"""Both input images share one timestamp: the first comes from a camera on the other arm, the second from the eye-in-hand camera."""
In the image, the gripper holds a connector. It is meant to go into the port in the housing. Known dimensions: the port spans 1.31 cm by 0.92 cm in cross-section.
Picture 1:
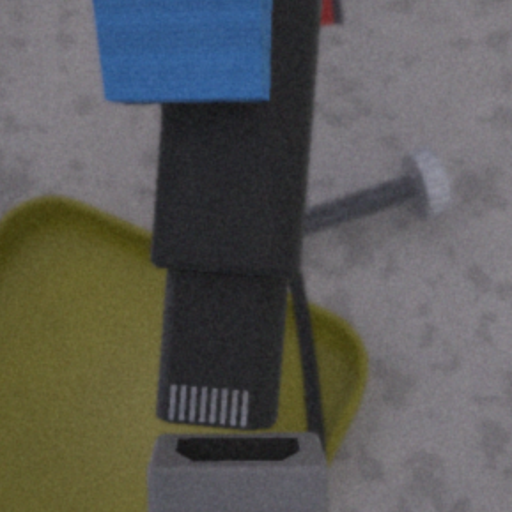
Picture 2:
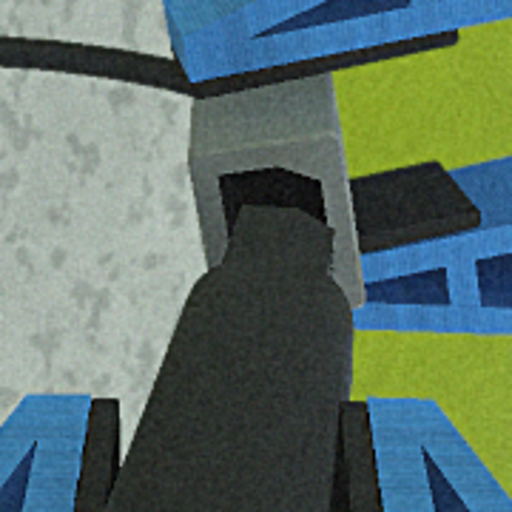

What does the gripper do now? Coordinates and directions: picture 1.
Tilt the connector's tail end 5° to the left and 7° toward the viewer, pivoting on its tip. Turn it 9° anticlockwise, as seen from its tail end. Shift the connector 0.002 m to the right. Then slide it straight in.
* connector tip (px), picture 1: (214, 422)
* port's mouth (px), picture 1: (237, 449)
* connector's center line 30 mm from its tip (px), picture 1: (236, 135)
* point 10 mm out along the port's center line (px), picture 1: (237, 355)
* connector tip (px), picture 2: (287, 270)
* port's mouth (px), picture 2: (278, 232)
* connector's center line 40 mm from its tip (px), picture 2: (229, 500)
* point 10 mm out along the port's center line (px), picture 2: (281, 282)
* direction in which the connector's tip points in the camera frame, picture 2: [0.16, -0.26, 0.95]
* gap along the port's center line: 0.003 m
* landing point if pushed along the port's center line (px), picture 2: (286, 255)
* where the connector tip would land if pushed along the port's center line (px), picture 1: (214, 450)
